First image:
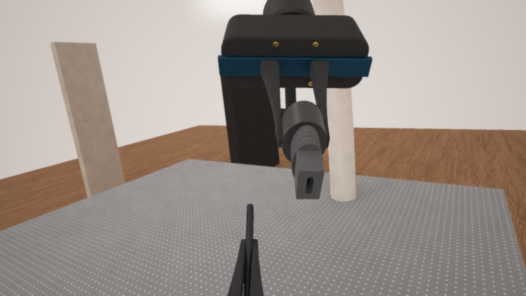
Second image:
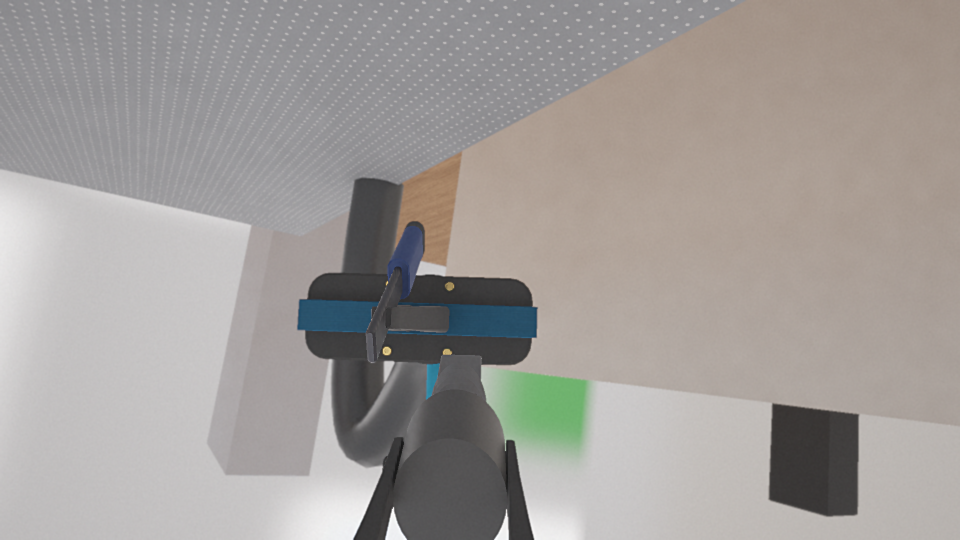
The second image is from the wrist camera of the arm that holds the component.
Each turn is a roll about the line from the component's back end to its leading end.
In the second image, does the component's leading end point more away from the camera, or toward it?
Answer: away
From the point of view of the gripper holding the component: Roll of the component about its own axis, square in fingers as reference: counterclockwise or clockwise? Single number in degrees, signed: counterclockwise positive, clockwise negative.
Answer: 0
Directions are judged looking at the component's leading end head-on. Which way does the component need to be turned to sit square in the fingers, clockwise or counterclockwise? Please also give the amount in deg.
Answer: 0 deg
